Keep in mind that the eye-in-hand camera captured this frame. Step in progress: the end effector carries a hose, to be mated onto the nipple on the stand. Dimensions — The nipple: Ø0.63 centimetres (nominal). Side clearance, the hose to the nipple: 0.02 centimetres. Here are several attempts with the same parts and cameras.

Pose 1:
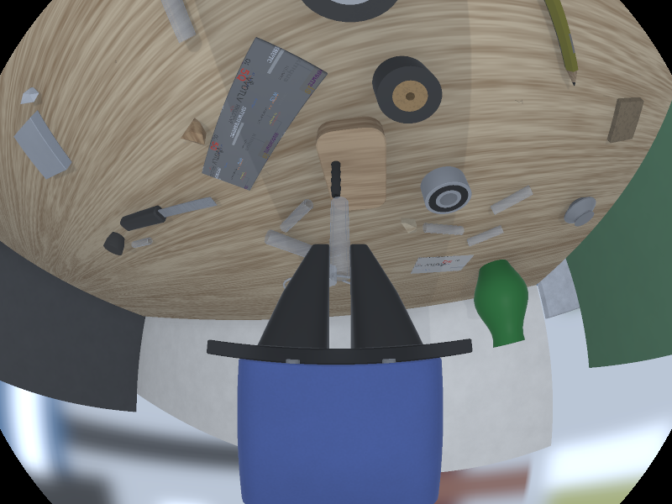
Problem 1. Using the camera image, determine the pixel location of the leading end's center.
(339, 202)
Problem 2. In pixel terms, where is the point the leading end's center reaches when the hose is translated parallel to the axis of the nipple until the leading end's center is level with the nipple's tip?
(339, 195)

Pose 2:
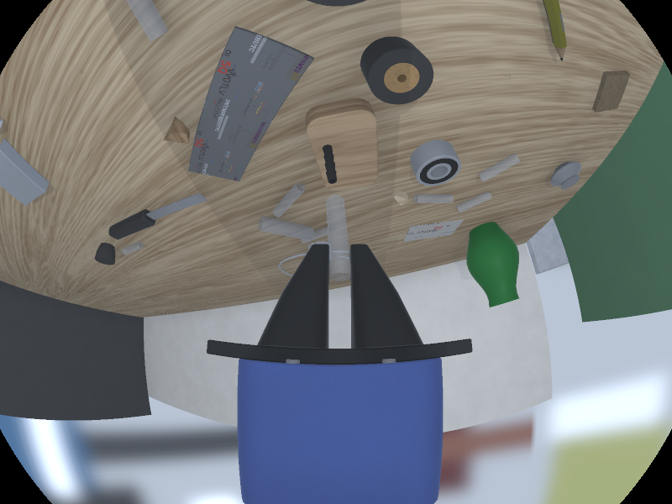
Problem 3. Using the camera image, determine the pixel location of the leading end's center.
(335, 200)
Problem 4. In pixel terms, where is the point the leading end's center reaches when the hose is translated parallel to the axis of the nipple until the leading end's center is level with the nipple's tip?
(332, 183)

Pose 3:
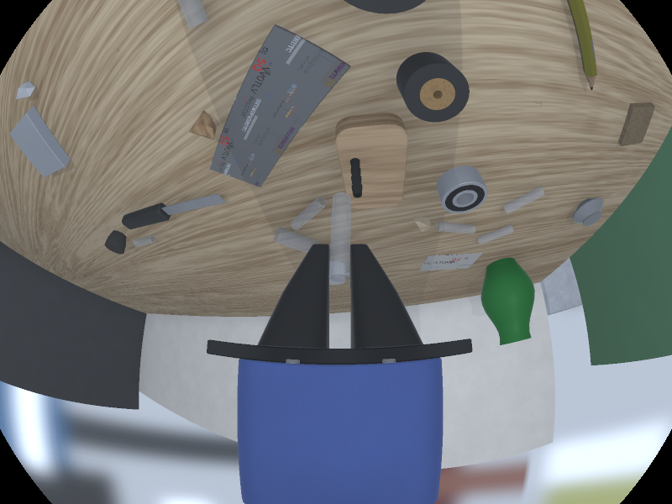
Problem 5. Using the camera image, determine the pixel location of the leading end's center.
(341, 197)
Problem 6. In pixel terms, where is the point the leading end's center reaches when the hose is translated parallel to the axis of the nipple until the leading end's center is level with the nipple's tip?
(341, 196)

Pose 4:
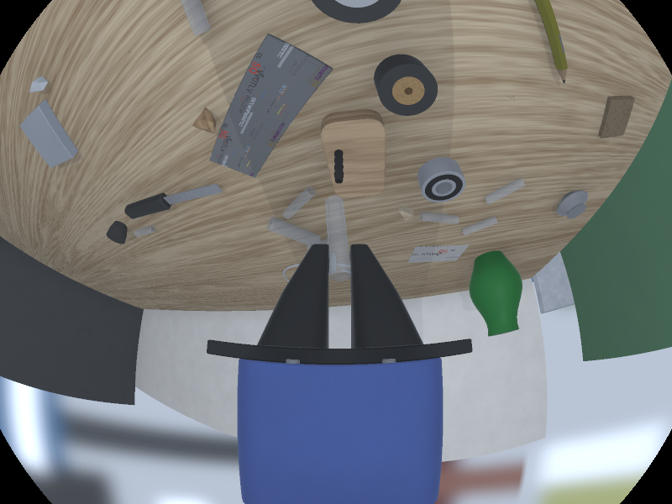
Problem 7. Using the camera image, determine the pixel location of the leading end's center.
(334, 201)
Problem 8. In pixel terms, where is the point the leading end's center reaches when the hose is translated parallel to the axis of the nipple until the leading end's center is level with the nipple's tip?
(334, 176)

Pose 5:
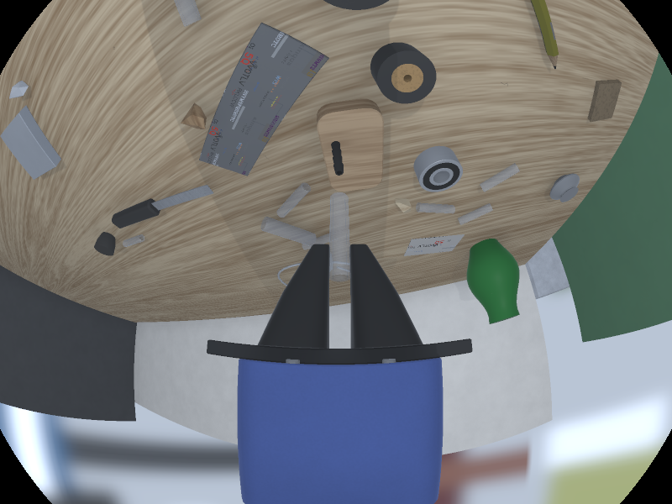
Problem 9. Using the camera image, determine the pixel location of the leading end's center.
(339, 197)
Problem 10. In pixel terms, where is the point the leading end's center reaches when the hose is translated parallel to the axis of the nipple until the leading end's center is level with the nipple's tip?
(336, 173)

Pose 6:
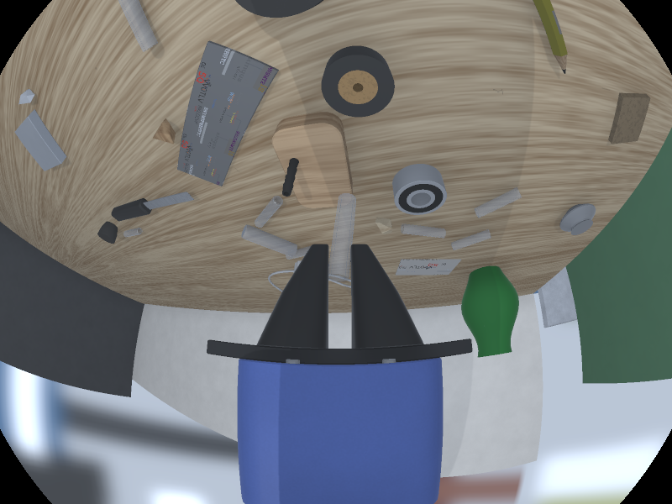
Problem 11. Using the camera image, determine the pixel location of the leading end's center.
(347, 198)
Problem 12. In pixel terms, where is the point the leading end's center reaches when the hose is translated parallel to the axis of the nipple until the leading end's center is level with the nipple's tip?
(347, 195)
